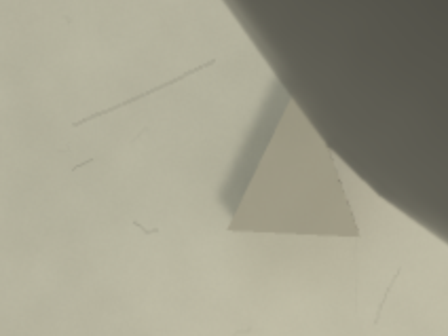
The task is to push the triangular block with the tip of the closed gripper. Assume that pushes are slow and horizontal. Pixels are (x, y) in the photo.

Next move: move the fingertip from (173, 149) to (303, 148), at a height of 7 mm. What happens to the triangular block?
It slides, and turns clockwise by about 30° (seen from above).
